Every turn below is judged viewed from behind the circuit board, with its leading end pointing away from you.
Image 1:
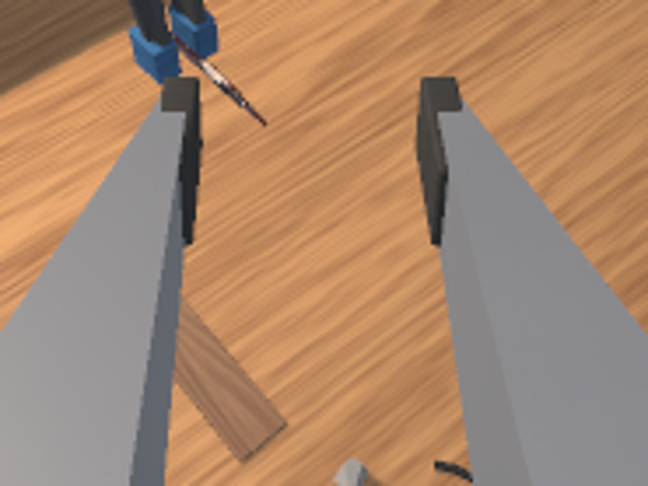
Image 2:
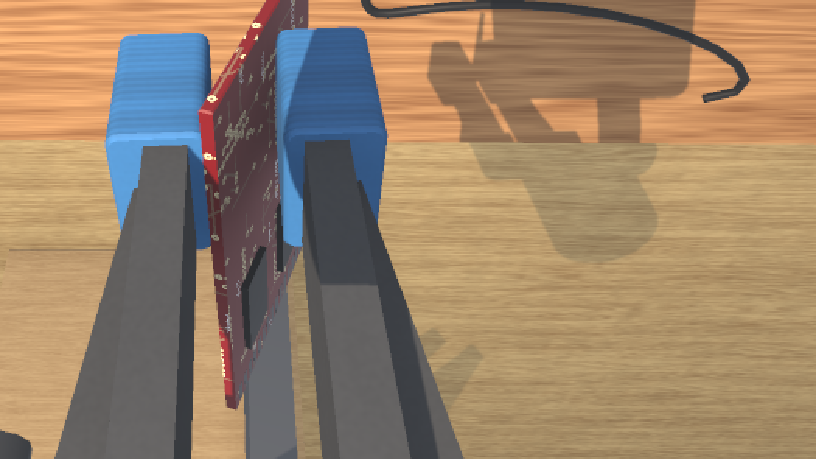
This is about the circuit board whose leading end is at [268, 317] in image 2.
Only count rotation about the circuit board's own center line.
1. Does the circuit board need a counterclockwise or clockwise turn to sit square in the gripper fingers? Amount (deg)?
counterclockwise, 22 degrees

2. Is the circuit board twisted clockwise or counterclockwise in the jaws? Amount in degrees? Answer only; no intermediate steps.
clockwise, 22 degrees
